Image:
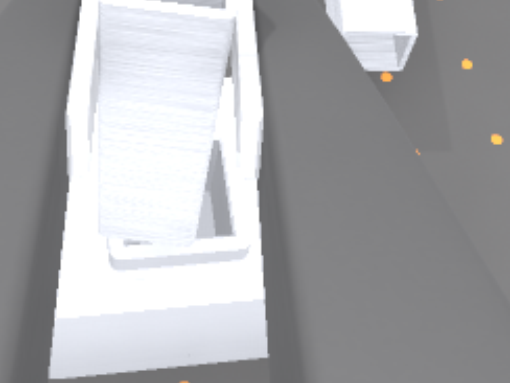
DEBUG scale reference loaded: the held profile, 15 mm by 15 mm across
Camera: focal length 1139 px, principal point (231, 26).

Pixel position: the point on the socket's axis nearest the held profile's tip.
(174, 188)
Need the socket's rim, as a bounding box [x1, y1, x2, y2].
[118, 138, 233, 242]
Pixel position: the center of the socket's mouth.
(174, 189)
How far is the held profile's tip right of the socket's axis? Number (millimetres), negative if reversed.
-3.5
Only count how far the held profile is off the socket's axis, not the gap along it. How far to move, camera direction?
1.8 mm away from the camera.
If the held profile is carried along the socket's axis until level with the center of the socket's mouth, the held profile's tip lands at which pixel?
(151, 197)
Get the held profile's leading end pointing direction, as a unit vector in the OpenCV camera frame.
[-0.10, 0.54, 0.83]
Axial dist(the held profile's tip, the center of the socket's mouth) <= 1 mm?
yes
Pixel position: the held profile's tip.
(151, 197)
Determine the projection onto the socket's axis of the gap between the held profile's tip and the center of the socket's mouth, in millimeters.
0.2 mm
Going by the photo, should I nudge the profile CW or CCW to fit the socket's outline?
Nudge it 13° CCW.
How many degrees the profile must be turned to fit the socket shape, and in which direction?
13° counterclockwise
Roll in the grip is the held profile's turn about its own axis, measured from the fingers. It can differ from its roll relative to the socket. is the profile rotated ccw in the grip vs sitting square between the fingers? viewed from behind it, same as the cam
no
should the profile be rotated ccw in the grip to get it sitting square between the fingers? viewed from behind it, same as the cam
yes
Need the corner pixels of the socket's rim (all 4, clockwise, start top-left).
(118, 146), (219, 138), (233, 233), (126, 242)
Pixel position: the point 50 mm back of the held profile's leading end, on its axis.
(167, 21)
